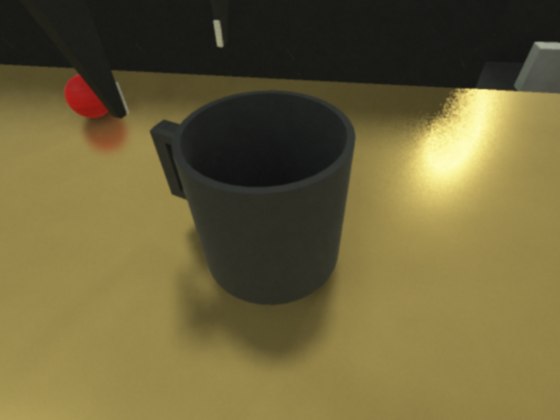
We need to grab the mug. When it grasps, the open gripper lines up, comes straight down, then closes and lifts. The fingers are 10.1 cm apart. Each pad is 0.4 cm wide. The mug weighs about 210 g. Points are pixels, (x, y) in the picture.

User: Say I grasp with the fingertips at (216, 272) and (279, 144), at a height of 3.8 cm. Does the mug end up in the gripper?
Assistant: Yes.
